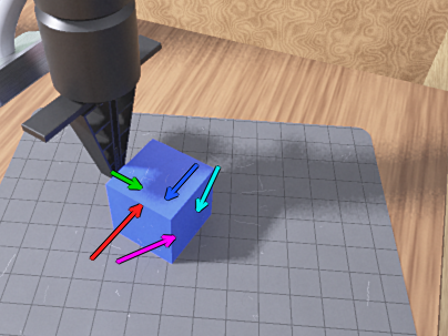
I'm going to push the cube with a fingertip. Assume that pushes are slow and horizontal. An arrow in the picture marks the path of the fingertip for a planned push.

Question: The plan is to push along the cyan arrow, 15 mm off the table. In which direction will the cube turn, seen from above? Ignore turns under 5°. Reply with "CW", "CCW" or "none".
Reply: CW
